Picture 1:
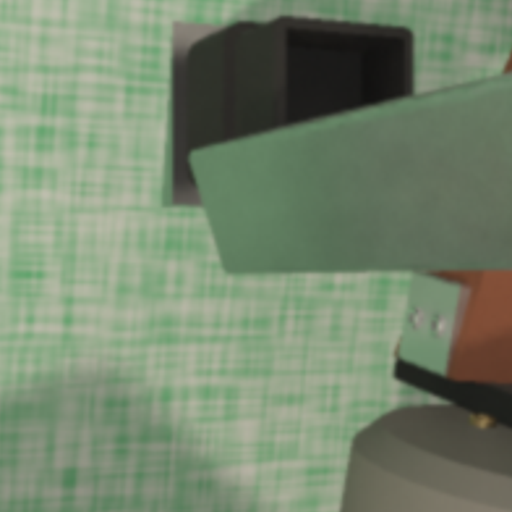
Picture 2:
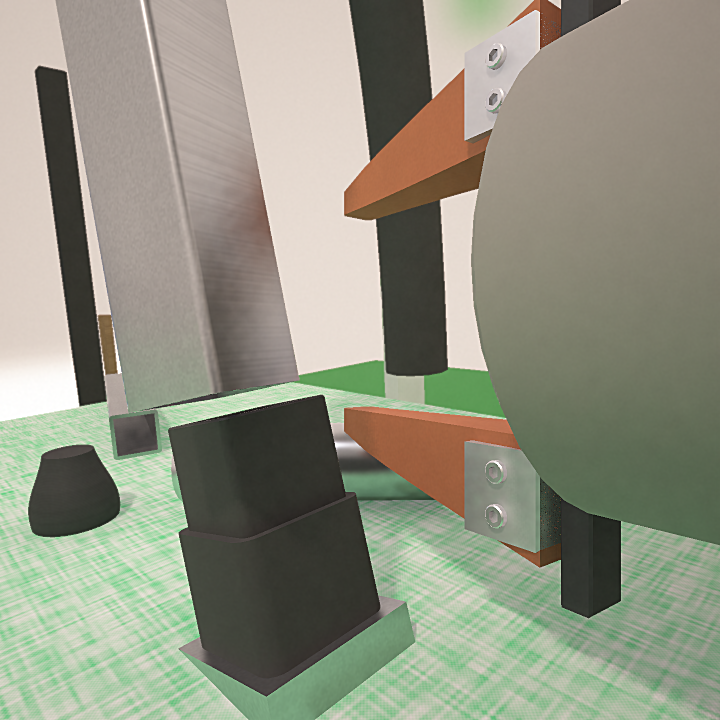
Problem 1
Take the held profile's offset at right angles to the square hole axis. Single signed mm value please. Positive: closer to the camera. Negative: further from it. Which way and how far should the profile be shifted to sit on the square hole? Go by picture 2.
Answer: -22.3
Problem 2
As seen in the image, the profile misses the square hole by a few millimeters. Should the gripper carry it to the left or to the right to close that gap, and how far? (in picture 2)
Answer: To the right, 4.2 mm
